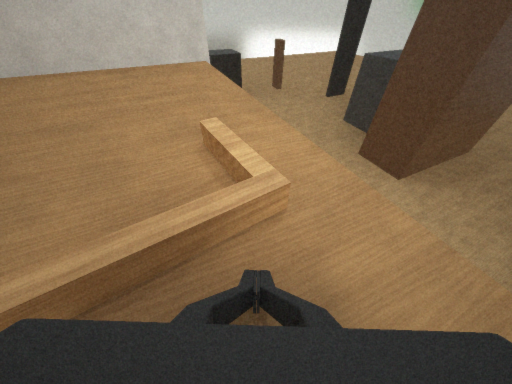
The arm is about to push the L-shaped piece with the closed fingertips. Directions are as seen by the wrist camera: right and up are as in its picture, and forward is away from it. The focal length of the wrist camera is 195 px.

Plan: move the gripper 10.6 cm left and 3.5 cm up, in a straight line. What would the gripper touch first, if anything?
The L-shaped piece

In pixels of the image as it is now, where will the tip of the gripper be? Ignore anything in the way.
(63, 216)

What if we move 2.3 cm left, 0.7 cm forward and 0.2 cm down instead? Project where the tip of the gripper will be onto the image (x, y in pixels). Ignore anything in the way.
(217, 276)

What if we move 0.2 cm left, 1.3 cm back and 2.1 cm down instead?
(253, 333)

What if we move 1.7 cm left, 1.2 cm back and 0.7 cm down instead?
(221, 304)

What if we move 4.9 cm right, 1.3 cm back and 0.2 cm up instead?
(358, 287)

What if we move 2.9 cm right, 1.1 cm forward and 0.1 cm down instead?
(304, 273)

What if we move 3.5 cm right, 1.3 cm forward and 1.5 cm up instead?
(314, 246)
